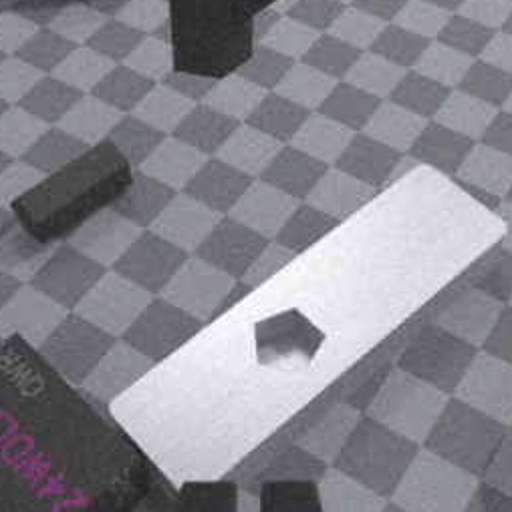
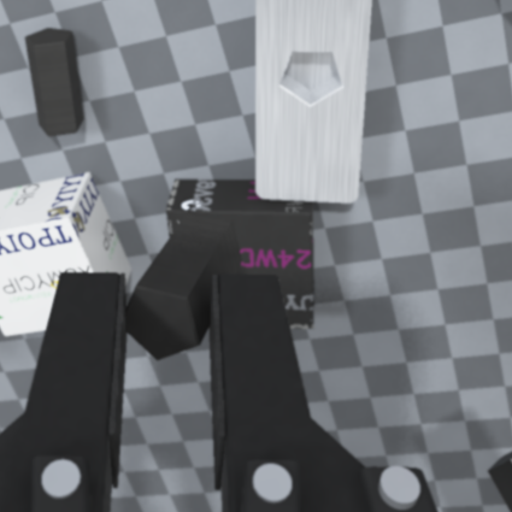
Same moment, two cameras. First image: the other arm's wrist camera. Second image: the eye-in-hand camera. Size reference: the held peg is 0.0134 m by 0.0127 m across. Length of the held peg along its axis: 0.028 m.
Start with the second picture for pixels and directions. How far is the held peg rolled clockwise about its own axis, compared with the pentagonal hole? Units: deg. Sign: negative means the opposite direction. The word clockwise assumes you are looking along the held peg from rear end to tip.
4
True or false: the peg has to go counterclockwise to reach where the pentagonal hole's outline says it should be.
True.
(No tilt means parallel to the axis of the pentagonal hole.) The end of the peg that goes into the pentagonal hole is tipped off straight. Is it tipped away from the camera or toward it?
away
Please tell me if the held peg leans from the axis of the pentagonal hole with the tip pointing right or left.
right
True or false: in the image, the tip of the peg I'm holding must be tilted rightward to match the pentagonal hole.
False
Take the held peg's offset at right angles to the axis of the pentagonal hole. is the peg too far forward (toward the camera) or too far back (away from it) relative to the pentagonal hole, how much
too far back, 2 mm
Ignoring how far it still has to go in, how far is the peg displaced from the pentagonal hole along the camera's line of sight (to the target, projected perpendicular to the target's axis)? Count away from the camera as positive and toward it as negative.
+2 mm
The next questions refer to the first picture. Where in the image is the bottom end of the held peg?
(209, 59)
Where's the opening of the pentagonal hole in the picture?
(287, 339)
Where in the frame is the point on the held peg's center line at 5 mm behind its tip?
(208, 31)
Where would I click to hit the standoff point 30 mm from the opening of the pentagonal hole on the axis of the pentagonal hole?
(286, 260)
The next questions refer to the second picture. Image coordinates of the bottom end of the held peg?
(208, 242)
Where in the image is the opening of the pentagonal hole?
(311, 76)
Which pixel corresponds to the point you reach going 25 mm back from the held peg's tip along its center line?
(165, 313)
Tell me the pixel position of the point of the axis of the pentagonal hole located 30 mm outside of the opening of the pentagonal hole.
(309, 135)
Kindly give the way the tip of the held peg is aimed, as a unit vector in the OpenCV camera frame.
[0.33, -0.31, 0.89]
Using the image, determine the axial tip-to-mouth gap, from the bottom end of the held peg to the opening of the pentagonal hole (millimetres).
70 mm
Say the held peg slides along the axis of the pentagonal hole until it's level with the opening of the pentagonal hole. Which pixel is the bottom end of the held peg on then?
(241, 77)
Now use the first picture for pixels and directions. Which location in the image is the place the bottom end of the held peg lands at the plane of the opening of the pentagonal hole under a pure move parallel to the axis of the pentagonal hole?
(231, 290)
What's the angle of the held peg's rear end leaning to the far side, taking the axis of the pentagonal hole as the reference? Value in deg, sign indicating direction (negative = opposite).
13
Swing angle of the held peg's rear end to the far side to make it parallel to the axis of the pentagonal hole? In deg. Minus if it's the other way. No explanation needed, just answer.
-13
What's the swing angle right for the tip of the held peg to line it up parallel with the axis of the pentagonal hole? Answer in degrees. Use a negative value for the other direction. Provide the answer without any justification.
2
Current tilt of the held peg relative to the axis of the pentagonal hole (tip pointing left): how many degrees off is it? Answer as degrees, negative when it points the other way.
2
